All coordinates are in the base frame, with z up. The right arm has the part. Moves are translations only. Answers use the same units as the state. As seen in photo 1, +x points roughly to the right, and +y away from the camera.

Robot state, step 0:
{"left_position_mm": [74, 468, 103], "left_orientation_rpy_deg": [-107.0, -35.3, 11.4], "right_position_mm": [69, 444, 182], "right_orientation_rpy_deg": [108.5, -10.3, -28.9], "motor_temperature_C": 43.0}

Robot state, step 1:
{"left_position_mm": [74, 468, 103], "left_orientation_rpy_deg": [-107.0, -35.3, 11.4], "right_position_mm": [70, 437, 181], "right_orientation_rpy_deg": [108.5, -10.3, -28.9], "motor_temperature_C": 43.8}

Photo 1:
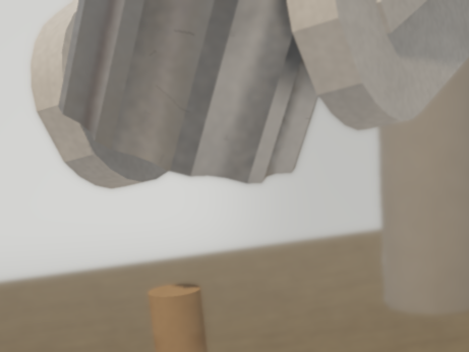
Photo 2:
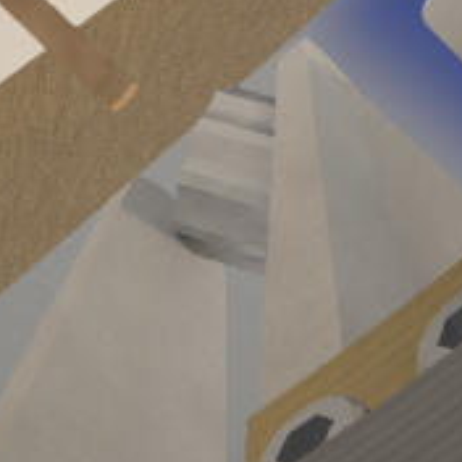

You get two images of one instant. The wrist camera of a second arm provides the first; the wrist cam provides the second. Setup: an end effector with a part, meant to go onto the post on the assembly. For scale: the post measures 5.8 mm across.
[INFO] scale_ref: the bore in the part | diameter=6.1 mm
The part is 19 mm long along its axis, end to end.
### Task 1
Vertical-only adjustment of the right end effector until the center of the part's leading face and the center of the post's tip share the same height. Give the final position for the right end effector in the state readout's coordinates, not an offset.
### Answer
[70, 437, 164]
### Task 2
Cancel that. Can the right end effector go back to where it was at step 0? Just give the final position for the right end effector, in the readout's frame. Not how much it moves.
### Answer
[69, 444, 182]
